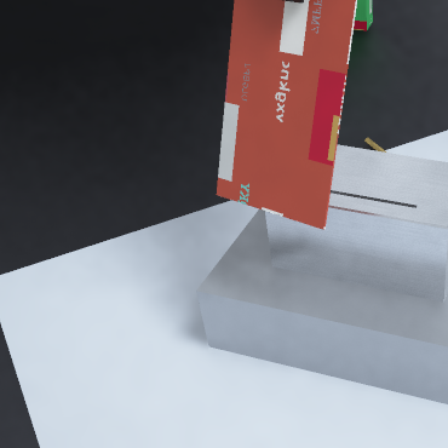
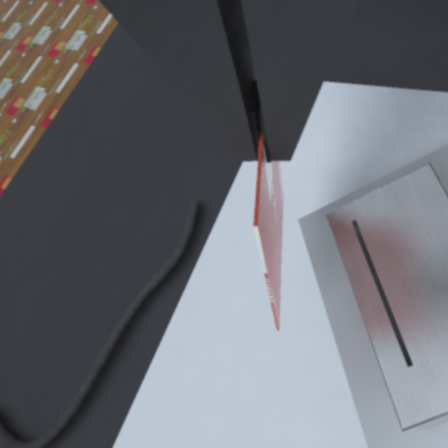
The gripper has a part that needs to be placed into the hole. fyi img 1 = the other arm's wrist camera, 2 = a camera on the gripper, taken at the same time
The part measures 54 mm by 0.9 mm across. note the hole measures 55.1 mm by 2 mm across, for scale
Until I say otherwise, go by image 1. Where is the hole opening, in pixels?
(352, 195)
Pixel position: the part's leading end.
(268, 211)
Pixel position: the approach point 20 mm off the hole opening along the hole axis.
(350, 152)
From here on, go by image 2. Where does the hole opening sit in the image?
(379, 286)
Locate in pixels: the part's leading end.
(280, 258)
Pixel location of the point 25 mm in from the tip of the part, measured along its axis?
(277, 231)
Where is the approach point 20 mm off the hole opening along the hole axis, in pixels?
(361, 272)
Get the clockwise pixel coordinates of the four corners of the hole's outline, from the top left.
(351, 222), (356, 220), (412, 363), (407, 366)
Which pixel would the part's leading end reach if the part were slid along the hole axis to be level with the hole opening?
(289, 263)
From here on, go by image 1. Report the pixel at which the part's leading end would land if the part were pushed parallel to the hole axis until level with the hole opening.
(270, 228)
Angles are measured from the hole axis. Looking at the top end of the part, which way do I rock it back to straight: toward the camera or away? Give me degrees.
Toward the camera, 22°
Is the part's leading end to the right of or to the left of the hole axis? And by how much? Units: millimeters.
left, 33.6 mm
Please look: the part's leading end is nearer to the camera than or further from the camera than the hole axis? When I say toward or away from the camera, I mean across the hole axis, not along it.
nearer
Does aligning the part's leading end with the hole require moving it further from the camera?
yes
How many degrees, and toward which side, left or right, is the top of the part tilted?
12 degrees, right
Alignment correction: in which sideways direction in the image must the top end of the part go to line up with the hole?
Left
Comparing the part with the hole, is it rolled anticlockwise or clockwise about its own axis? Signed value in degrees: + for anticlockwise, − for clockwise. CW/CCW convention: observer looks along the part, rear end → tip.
-16
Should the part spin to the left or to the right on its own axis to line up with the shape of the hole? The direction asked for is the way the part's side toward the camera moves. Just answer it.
right
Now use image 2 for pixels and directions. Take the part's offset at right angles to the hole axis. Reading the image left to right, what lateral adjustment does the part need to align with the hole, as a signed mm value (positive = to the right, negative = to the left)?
+36.3 mm
